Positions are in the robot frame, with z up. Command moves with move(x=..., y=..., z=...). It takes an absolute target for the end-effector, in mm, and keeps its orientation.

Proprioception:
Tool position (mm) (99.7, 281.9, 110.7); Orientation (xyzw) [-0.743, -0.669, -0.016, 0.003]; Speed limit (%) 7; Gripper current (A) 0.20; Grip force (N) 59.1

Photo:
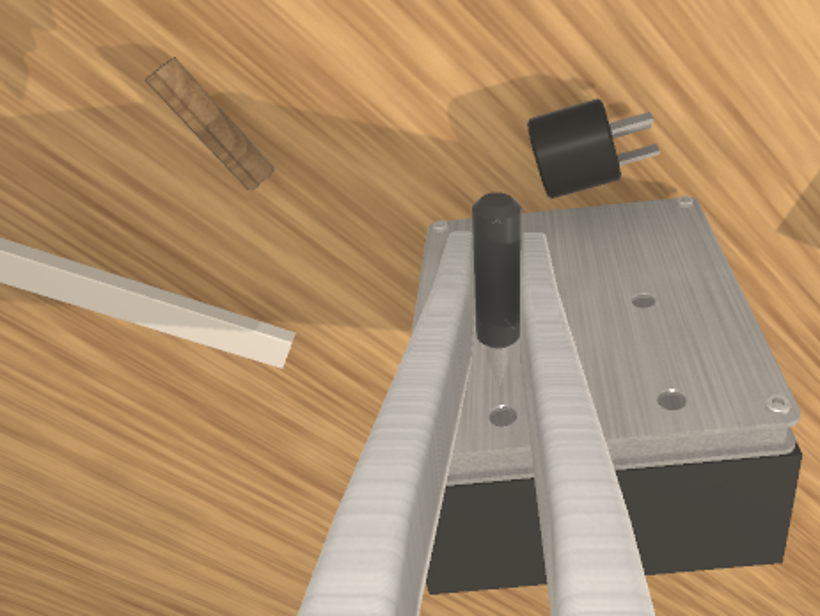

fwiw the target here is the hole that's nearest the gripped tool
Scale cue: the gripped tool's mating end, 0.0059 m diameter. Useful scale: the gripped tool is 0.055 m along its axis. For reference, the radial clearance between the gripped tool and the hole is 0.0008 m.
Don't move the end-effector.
move(x=99.7, y=281.9, z=110.7)
